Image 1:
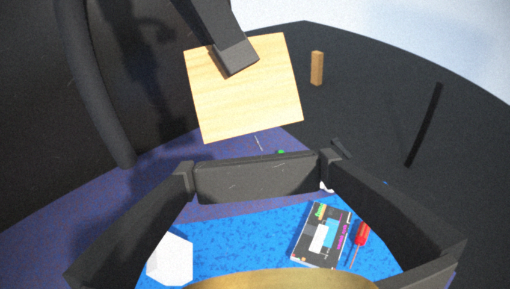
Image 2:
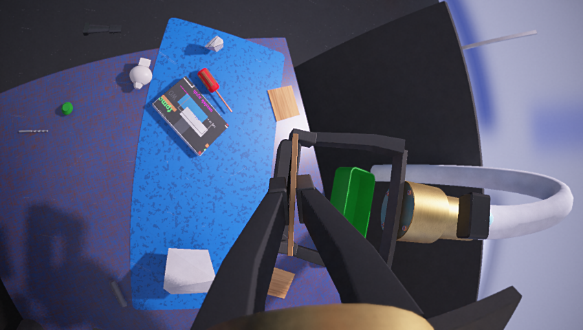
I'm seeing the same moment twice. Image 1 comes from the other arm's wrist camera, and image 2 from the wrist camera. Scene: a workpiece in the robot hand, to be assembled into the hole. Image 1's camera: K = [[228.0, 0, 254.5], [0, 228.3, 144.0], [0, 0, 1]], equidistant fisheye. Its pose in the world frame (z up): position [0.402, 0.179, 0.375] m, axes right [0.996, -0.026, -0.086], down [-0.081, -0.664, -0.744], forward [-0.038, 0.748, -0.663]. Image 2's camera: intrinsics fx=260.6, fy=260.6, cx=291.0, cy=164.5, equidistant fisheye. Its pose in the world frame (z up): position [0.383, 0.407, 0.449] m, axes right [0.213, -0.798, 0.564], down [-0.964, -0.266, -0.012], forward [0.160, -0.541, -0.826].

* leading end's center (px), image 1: (255, 131)
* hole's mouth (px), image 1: (266, 159)
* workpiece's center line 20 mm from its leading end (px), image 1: (248, 101)
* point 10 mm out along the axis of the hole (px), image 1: (265, 145)
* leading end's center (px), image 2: (291, 188)
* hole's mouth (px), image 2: (289, 182)
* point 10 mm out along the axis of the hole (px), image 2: (290, 181)
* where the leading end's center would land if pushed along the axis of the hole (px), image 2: (288, 189)
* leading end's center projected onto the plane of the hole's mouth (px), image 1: (257, 160)
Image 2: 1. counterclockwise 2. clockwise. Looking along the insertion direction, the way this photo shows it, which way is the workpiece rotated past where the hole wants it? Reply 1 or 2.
1
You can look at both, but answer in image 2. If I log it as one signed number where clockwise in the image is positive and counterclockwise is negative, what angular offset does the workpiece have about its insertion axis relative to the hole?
-5°
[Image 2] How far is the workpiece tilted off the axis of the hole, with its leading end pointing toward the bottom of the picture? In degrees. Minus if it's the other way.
-7
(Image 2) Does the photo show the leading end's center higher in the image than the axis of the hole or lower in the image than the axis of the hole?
lower
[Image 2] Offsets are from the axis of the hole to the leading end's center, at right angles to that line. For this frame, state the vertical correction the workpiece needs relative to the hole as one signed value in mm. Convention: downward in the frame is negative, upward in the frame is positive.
+5.9 mm
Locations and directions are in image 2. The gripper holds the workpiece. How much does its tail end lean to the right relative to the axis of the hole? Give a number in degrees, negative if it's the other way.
-7
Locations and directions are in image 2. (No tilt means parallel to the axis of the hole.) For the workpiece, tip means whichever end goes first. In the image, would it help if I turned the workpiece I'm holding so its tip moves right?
No
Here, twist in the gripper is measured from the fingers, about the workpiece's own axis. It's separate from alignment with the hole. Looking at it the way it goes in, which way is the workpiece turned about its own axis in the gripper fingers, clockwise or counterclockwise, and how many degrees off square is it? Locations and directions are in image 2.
8° clockwise
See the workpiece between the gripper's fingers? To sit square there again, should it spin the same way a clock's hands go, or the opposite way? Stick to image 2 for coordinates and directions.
It should spin the opposite way to a clock's hands, by 8°.
